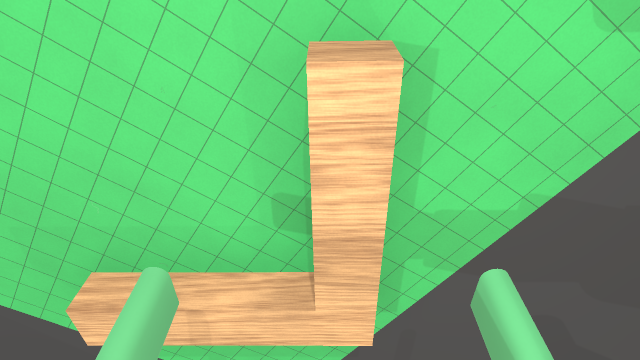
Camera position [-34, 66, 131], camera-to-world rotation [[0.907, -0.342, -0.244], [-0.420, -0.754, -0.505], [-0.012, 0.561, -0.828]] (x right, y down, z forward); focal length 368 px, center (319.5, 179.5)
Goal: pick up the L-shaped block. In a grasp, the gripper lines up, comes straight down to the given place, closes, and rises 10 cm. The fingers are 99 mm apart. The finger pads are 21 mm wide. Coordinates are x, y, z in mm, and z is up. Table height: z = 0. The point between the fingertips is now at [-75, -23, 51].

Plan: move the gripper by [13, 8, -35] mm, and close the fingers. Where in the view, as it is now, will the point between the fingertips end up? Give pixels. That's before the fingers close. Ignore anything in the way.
[346, 195]

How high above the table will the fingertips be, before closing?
15 mm

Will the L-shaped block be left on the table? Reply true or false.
false

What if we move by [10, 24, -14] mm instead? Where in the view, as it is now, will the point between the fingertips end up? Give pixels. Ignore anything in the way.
[321, 203]

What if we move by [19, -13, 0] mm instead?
[392, 297]
